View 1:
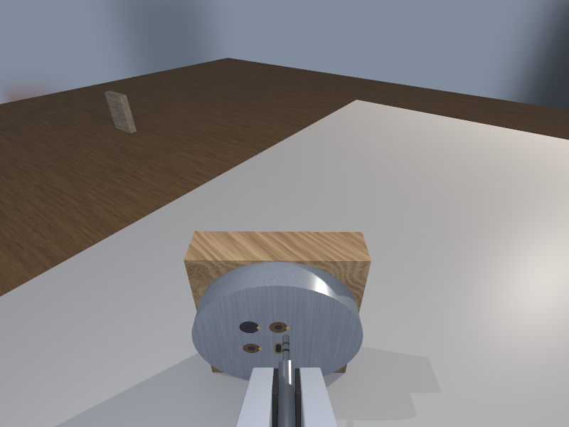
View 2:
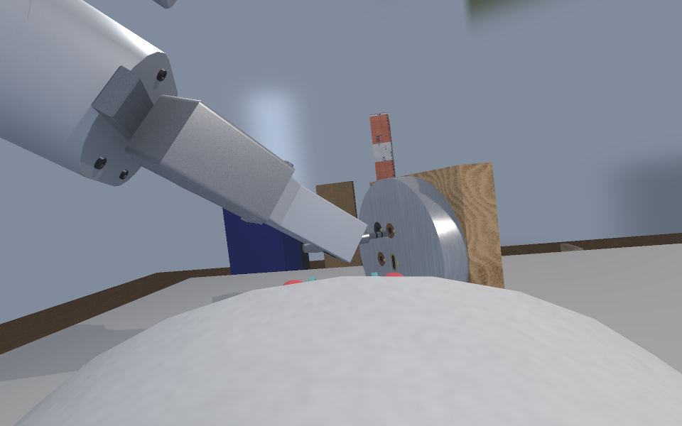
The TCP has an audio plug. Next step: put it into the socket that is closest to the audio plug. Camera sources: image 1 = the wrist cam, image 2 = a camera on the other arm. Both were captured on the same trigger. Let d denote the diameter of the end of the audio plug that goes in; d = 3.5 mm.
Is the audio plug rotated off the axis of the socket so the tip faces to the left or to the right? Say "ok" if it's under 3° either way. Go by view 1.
ok
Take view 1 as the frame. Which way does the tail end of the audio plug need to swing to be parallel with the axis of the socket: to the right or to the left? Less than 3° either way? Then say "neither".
neither
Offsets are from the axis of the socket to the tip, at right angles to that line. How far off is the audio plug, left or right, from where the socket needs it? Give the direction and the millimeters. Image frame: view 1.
3.8 mm right
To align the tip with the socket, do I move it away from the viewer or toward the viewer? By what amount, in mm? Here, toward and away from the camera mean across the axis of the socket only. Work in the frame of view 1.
0.6 mm toward
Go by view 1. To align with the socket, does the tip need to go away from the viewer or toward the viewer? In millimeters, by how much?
0.6 mm toward
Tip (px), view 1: (285, 336)
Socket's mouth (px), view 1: (278, 327)
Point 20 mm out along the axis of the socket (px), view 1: (277, 366)
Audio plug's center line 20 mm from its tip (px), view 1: (286, 376)
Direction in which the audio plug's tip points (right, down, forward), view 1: [-0.01, -0.58, 0.82]
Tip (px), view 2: (387, 233)
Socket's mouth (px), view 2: (390, 230)
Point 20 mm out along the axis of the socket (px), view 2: (360, 235)
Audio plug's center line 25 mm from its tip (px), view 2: (349, 240)
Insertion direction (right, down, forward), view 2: [0.91, -0.12, 0.40]
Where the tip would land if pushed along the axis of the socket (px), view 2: (393, 232)
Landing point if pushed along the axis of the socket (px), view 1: (285, 328)
